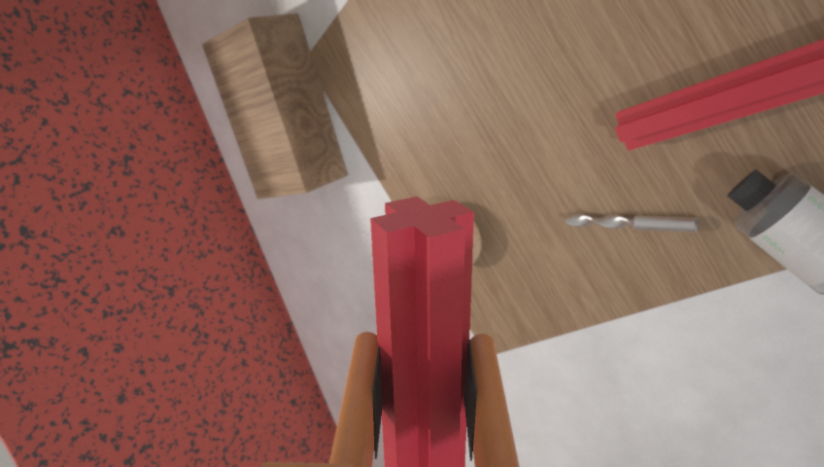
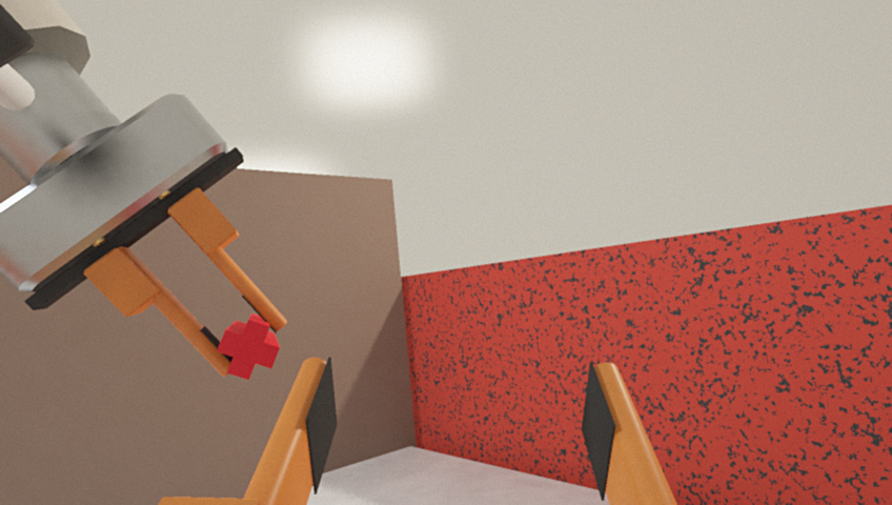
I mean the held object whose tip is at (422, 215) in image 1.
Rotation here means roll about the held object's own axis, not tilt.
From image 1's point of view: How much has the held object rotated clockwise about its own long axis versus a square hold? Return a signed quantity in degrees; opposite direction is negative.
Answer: -29
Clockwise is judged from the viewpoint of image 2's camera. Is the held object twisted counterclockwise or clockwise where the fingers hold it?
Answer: counterclockwise
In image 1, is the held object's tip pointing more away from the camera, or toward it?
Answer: toward
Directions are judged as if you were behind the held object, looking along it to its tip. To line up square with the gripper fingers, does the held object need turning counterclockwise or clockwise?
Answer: counterclockwise
